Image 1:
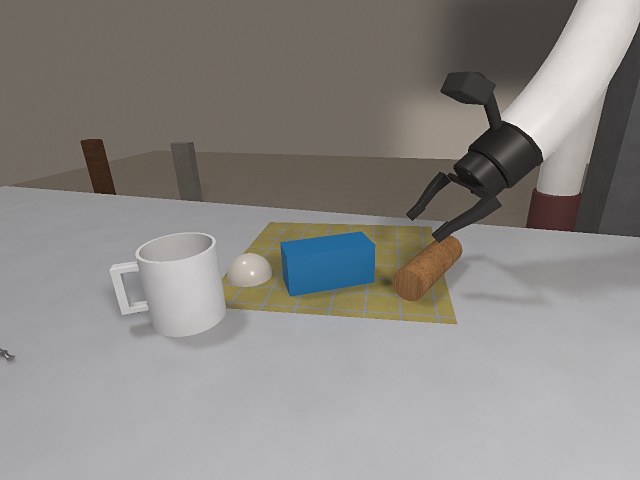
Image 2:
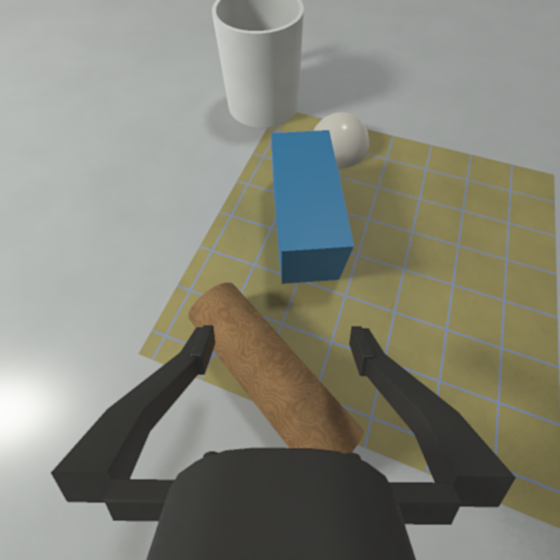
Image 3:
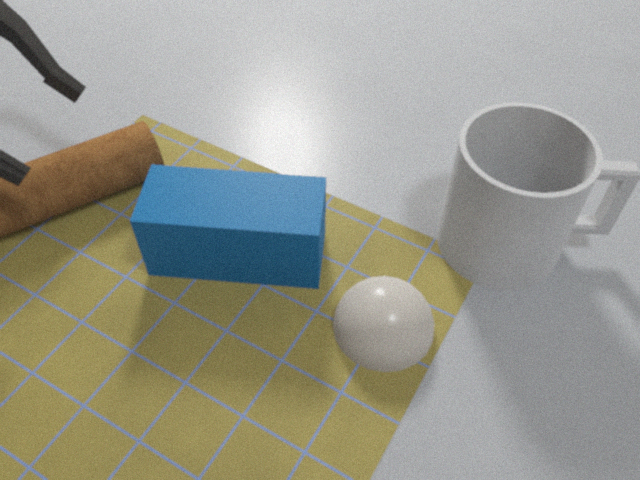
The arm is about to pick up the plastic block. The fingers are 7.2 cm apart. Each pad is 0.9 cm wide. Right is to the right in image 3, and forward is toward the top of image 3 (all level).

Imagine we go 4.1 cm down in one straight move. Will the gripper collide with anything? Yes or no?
Yes
